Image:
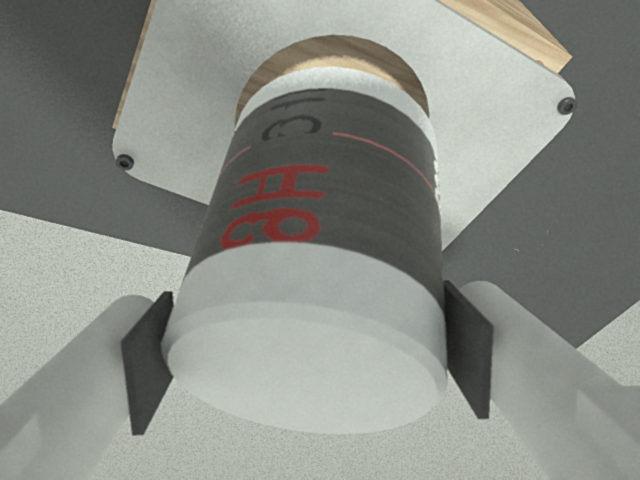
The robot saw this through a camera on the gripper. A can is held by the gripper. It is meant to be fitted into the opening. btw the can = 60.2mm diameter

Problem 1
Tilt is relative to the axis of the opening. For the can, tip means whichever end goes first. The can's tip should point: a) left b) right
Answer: a
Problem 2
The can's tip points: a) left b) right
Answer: b
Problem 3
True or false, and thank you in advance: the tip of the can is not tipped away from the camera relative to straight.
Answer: True
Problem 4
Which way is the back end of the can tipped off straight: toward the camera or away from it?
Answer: The back end is tipped away from the camera.
